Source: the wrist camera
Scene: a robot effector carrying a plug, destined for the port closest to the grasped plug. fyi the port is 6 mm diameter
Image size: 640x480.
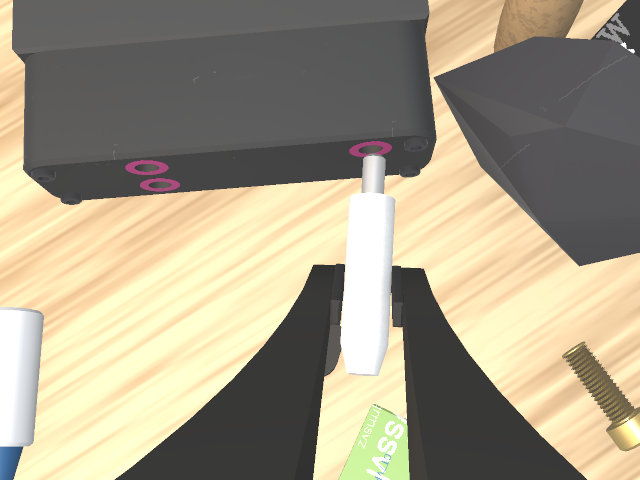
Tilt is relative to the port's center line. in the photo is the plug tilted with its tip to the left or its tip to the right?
right
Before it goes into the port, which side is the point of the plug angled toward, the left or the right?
It's angled toward the right.
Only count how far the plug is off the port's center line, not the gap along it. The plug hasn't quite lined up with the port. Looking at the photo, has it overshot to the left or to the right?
It has overshot to the right.
